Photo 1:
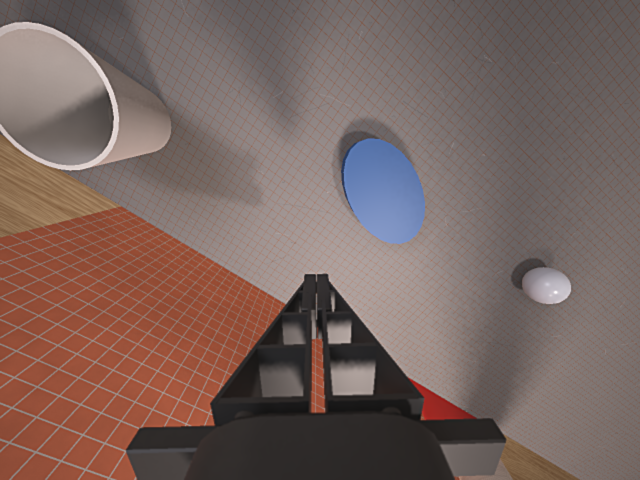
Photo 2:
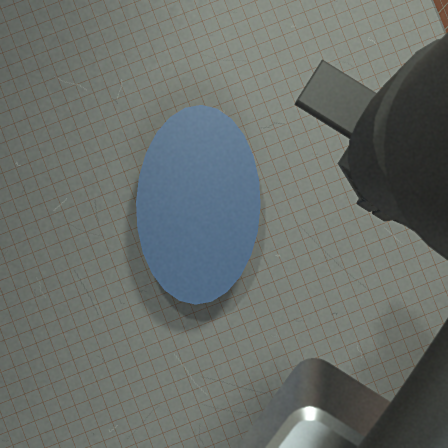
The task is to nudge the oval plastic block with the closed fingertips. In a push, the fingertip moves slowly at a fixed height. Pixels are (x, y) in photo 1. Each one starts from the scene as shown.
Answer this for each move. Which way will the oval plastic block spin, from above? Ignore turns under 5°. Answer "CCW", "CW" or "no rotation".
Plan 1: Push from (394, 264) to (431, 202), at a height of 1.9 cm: CCW
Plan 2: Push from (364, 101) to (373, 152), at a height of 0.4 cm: no rotation
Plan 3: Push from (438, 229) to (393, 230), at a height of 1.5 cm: CW
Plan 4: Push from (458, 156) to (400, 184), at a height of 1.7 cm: no rotation
